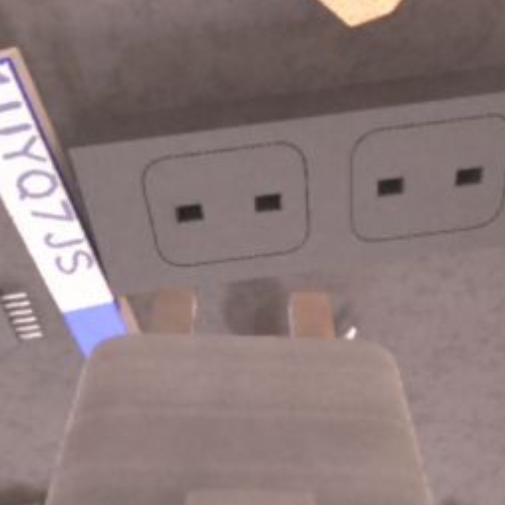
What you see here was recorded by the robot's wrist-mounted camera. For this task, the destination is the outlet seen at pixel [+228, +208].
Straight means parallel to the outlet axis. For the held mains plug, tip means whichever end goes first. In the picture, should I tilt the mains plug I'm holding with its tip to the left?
Yes
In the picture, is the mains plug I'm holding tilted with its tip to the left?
No
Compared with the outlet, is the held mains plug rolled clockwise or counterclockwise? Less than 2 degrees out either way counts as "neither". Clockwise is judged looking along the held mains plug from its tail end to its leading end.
clockwise
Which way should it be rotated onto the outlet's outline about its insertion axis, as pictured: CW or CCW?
CCW
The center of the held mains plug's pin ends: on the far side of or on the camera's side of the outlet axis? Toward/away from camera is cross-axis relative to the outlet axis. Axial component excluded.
camera's side
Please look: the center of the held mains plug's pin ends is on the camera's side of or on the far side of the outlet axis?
camera's side
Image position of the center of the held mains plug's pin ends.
(242, 297)
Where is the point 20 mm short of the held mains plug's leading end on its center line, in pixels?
(241, 390)
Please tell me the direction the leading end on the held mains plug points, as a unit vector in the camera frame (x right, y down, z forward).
[0.00, -0.63, 0.78]
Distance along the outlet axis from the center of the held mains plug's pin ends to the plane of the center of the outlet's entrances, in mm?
67 mm
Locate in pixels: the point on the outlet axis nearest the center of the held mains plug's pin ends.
(249, 387)
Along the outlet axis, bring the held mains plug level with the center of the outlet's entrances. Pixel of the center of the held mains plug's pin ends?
(222, 134)
